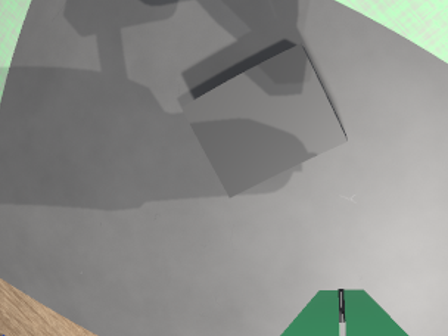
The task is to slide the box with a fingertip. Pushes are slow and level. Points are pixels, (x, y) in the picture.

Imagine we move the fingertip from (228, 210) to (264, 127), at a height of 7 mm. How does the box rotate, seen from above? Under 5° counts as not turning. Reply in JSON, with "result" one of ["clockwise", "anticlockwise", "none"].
{"result": "none"}
